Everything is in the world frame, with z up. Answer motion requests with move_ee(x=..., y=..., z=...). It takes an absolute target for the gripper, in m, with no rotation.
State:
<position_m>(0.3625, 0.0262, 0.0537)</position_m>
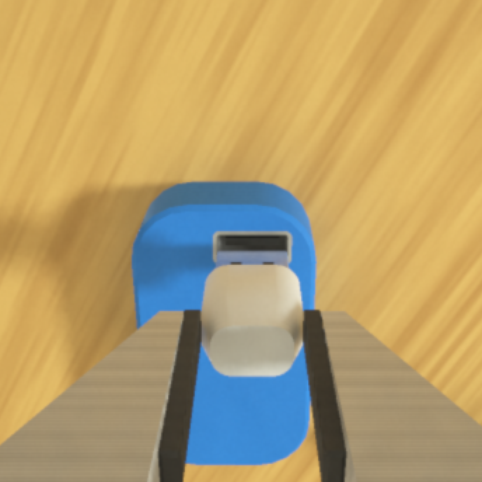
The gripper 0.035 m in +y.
move_ee(x=0.3625, y=0.0612, z=0.0537)
